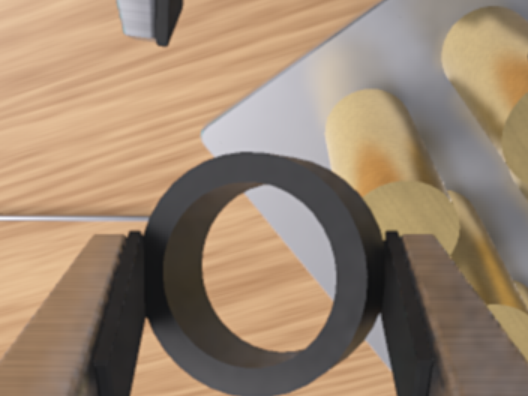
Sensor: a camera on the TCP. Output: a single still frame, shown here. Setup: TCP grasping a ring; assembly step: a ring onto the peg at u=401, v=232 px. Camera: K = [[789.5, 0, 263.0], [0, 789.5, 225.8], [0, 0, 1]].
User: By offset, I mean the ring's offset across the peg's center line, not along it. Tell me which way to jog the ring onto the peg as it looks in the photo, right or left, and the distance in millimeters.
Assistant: Right, 23.6 millimeters

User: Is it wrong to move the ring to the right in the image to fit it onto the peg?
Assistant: No

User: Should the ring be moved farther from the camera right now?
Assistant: Yes

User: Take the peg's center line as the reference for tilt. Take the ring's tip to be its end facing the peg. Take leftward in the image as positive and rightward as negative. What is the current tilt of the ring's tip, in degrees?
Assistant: -15°

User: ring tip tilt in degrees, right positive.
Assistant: 15

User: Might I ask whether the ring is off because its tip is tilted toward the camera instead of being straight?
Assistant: No

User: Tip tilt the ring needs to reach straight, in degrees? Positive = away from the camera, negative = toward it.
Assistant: -30°
